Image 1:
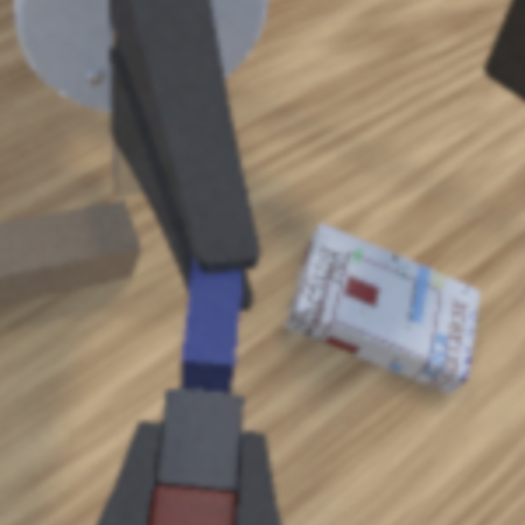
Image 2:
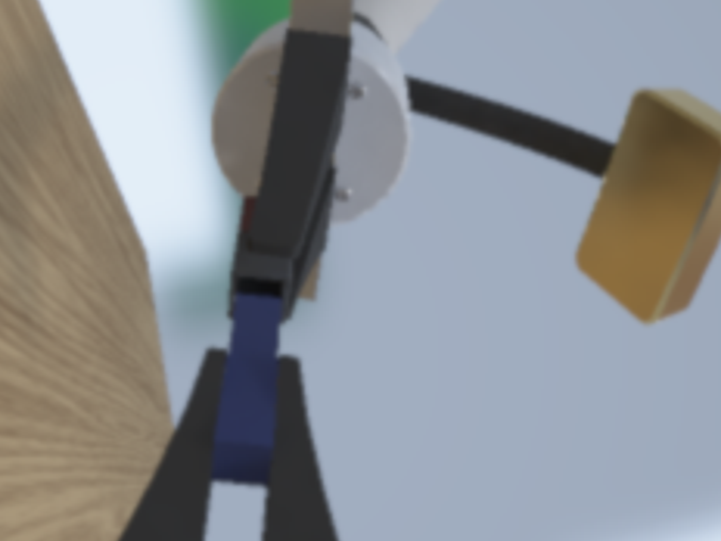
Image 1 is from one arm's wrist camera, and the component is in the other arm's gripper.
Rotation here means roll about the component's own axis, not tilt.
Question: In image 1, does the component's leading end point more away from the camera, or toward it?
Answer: toward
